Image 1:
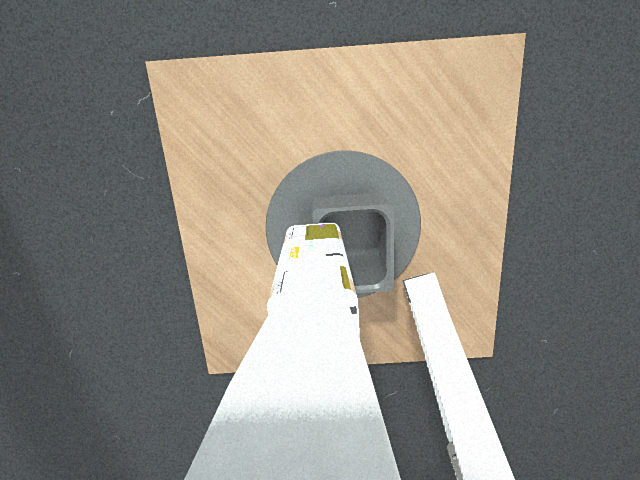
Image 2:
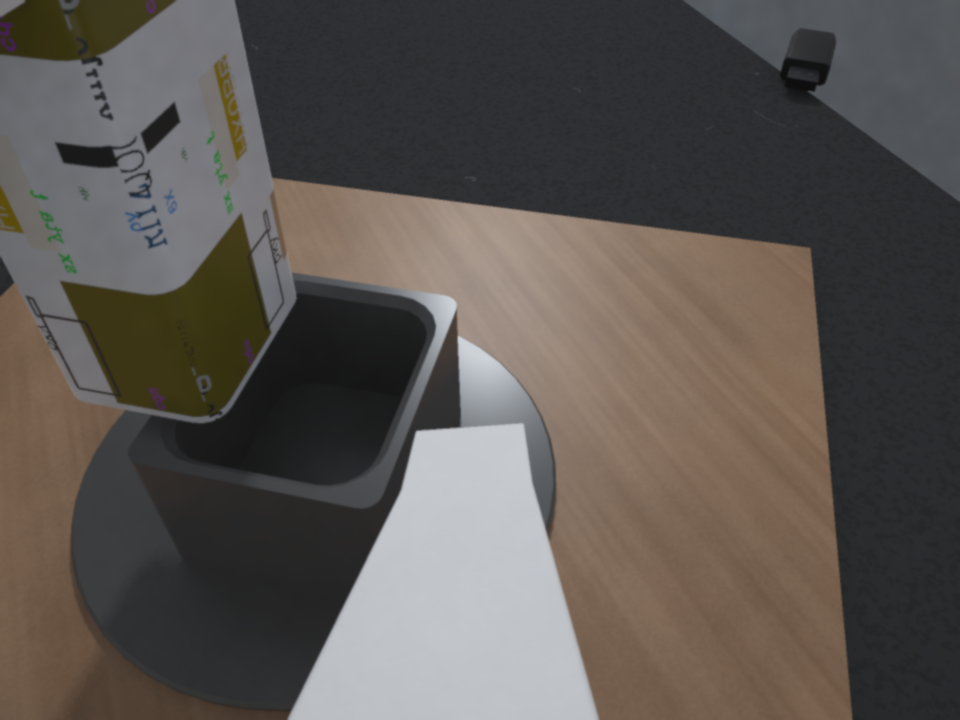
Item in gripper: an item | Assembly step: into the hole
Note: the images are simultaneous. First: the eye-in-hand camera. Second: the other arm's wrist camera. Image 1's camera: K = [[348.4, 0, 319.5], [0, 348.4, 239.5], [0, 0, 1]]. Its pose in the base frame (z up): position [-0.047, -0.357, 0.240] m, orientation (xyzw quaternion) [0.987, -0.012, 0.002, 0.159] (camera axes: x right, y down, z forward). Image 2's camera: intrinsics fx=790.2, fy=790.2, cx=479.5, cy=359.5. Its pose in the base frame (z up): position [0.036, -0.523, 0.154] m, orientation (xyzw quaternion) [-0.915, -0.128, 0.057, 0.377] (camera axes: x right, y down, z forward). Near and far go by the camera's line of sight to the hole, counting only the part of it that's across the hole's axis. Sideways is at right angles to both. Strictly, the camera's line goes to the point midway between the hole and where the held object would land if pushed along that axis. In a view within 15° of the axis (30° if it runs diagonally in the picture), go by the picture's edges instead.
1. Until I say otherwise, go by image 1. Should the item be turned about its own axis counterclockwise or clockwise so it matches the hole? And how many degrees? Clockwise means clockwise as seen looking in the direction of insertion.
Clockwise, 1°
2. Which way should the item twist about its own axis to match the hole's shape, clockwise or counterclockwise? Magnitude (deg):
Clockwise, 1°
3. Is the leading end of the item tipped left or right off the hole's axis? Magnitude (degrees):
Left, 1°
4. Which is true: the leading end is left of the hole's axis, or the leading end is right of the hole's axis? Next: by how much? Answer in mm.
Left, 23.6 mm
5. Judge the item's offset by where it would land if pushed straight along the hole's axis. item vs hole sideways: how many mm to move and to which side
23.6 mm, right
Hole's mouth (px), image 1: (354, 251)
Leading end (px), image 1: (315, 256)
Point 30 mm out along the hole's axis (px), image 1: (360, 271)
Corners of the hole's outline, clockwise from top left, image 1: (319, 215), (386, 211), (387, 285), (324, 289)
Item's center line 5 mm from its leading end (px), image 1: (315, 259)
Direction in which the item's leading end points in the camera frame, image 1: [-0.02, -0.30, 0.95]
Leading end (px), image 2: (191, 339)
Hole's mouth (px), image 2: (306, 371)
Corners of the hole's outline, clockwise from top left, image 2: (264, 281), (436, 307), (360, 487), (153, 446)
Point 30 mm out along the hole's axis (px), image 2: (277, 245)
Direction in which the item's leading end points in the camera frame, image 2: [0.00, 0.71, 0.70]
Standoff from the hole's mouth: 3.3 mm
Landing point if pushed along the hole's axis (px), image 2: (195, 351)
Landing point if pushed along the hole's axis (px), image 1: (315, 254)
